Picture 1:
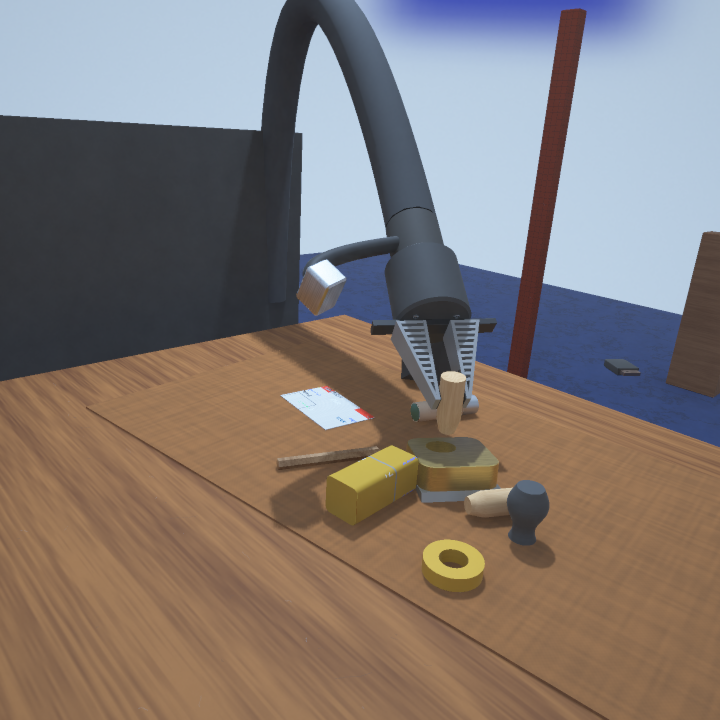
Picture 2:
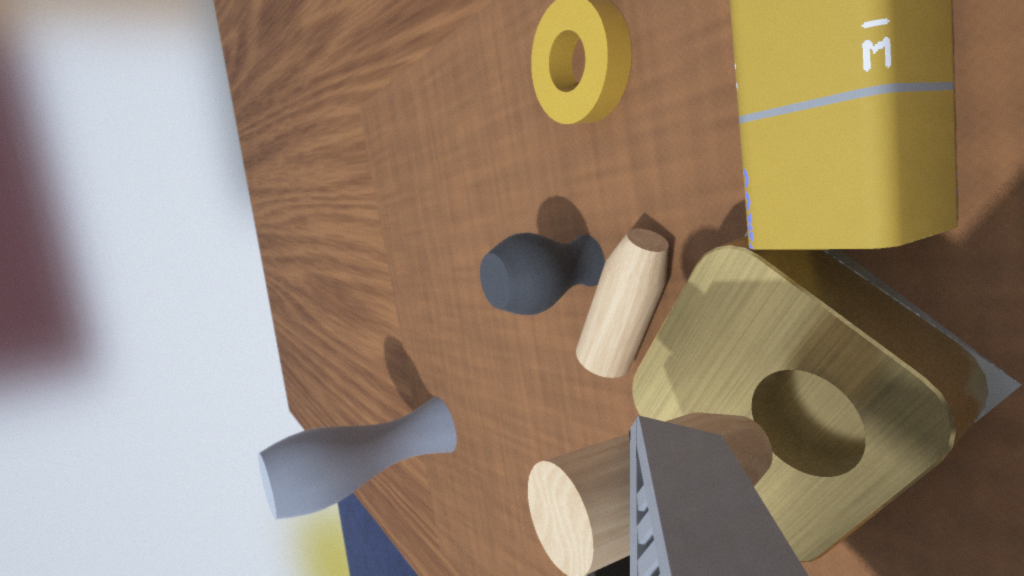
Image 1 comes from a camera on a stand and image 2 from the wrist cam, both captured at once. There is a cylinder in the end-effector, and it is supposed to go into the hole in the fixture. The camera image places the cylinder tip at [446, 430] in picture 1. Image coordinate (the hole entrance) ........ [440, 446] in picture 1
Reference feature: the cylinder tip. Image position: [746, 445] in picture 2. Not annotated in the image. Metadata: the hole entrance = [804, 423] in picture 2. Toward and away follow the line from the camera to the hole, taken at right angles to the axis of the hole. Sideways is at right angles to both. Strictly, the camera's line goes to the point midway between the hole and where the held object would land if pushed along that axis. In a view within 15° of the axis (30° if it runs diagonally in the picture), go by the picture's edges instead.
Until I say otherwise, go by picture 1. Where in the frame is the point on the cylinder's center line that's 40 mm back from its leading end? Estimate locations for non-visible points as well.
[452, 384]
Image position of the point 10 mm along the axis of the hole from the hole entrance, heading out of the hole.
[441, 434]
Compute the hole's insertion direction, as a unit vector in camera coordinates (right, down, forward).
[-0.04, 0.97, 0.25]
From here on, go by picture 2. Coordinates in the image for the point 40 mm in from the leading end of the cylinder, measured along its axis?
[588, 506]
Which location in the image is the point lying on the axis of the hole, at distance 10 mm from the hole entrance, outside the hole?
[780, 442]
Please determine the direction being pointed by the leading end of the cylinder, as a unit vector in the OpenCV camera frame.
[0.86, -0.13, 0.49]
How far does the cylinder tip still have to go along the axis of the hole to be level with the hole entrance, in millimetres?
14.7 mm
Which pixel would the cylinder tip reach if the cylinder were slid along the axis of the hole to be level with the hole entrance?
[783, 417]
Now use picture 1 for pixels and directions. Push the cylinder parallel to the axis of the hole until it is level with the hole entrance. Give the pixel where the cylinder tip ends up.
[445, 448]
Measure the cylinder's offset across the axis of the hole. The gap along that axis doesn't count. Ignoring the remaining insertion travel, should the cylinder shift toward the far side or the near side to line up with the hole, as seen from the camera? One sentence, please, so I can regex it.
It should shift toward the far side.
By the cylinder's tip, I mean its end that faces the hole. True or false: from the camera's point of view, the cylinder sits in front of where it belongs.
True
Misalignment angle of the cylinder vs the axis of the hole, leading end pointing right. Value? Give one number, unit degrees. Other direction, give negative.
-2.2
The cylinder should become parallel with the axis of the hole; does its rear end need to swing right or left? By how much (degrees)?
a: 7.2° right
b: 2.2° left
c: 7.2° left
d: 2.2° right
b
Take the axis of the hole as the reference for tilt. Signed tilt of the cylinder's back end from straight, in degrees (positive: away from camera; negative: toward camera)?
-10.4°
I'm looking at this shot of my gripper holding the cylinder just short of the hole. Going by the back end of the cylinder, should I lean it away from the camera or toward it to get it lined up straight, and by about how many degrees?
Away from the camera, 10.4°
